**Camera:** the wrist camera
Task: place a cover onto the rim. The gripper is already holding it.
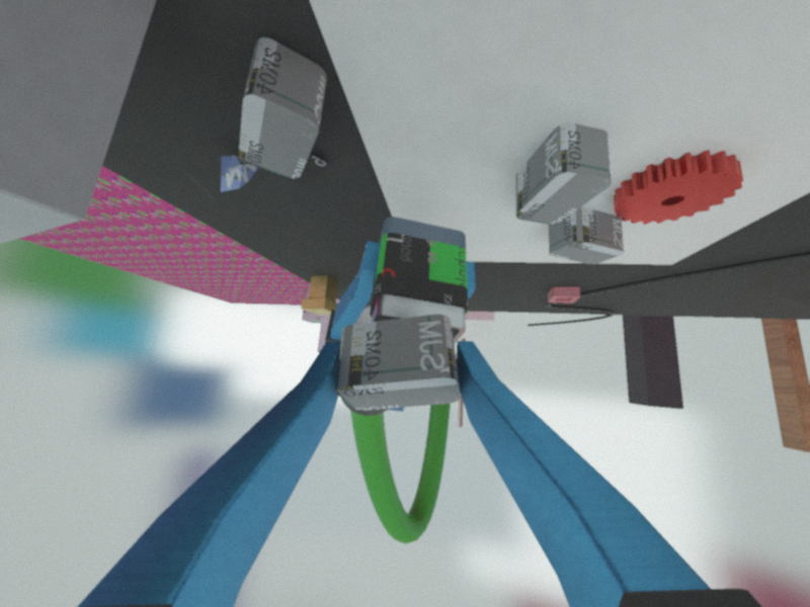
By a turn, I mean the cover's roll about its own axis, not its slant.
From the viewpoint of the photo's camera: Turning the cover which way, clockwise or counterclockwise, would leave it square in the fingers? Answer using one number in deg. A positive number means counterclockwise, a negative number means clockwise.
-12
